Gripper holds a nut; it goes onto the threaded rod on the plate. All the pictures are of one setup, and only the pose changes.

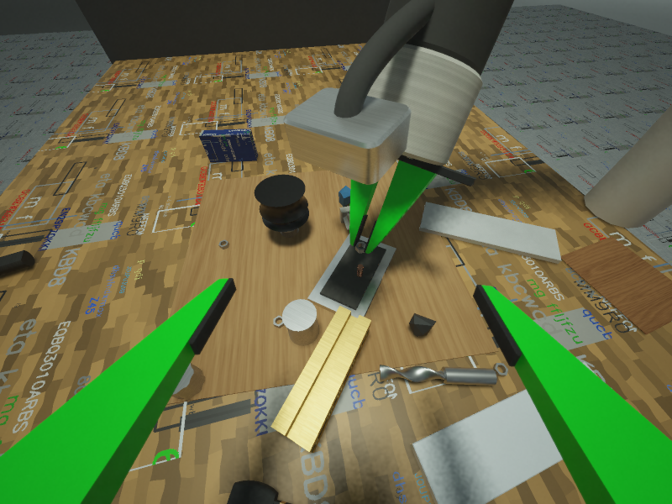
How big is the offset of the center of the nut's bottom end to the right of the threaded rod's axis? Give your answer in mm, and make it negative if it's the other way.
-0.8
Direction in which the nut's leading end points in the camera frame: [0.00, 0.62, 0.79]
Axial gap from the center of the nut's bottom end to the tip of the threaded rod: 17.1 mm

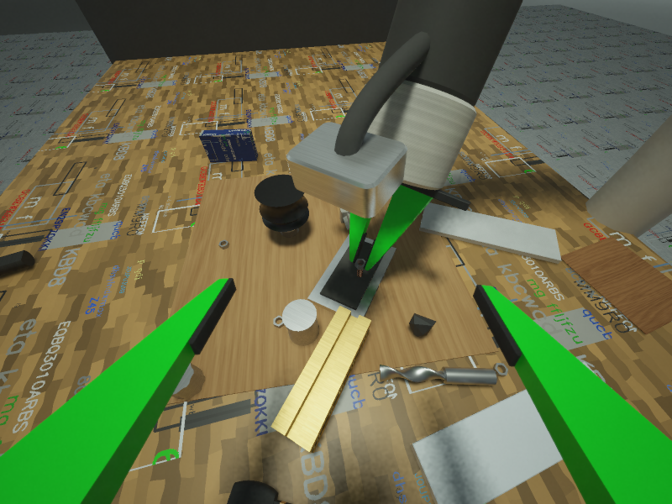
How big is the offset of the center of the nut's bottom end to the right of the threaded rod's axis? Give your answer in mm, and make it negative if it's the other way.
0.0
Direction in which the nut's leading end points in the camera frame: [0.00, 0.62, 0.79]
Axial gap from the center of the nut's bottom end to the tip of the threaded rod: 1.2 mm

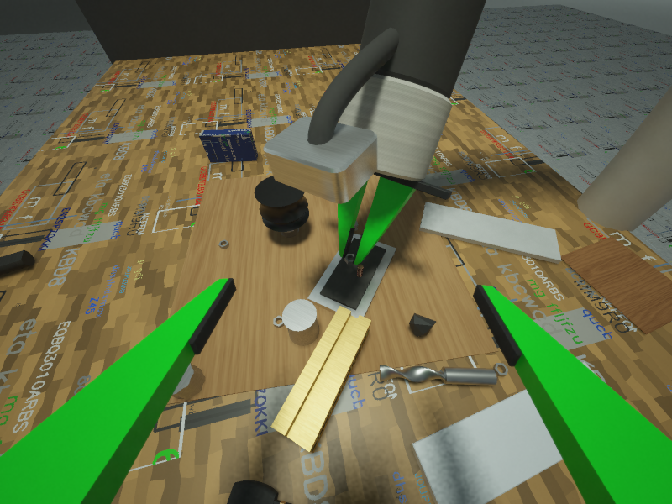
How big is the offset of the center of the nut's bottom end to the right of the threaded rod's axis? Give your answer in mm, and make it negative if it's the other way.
-10.6
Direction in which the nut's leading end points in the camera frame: [-0.07, 0.57, 0.82]
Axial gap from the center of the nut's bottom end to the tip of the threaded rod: 1.1 mm

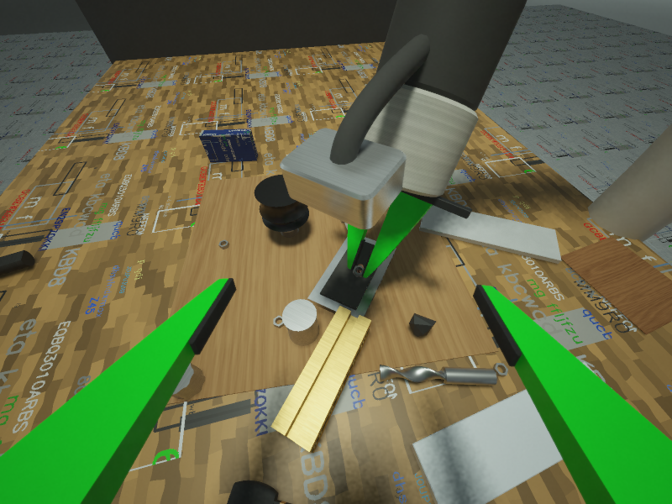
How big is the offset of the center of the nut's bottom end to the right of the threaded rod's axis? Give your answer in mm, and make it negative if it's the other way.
-1.2
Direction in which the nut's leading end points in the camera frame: [0.00, 0.58, 0.81]
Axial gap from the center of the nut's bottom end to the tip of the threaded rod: 2.1 mm

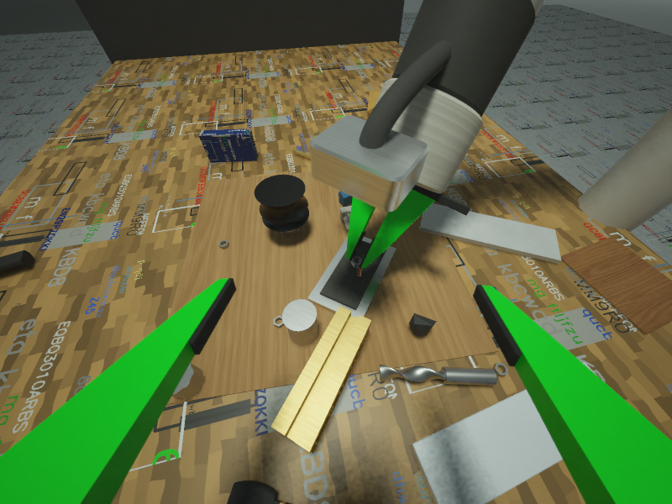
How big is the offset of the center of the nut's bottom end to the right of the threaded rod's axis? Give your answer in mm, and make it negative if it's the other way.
-4.0
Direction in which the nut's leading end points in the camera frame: [-0.04, 0.59, 0.81]
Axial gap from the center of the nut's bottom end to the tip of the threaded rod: 1.2 mm

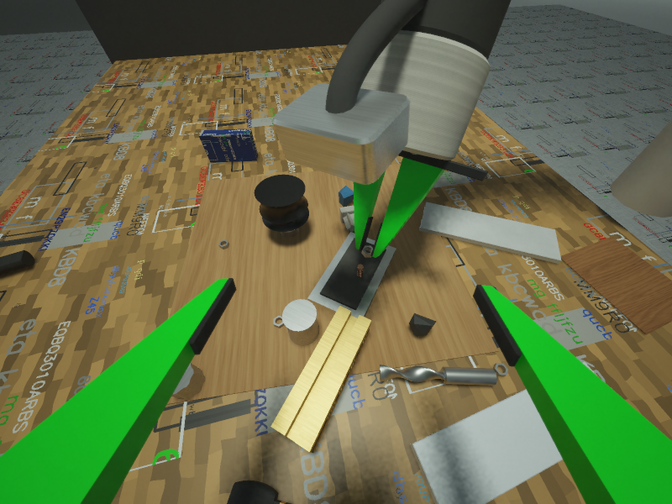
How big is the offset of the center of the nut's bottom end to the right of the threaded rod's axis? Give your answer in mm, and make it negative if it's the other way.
5.3
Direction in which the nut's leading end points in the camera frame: [-0.13, 0.60, 0.79]
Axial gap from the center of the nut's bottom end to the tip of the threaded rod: 24.4 mm
